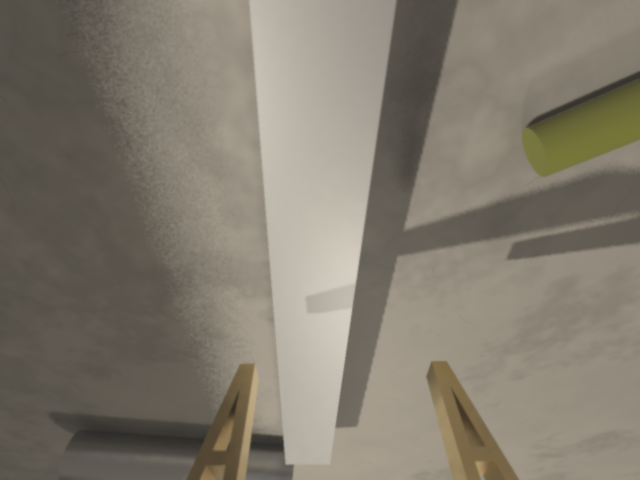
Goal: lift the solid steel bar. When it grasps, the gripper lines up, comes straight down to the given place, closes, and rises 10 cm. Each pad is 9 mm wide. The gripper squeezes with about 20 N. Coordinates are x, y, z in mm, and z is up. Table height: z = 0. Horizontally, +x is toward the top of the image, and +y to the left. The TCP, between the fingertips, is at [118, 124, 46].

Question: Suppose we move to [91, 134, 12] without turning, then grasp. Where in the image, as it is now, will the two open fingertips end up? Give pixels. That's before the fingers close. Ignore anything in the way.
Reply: [253, 333] and [377, 331]

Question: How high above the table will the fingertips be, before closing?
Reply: 12 mm

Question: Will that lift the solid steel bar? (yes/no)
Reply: yes
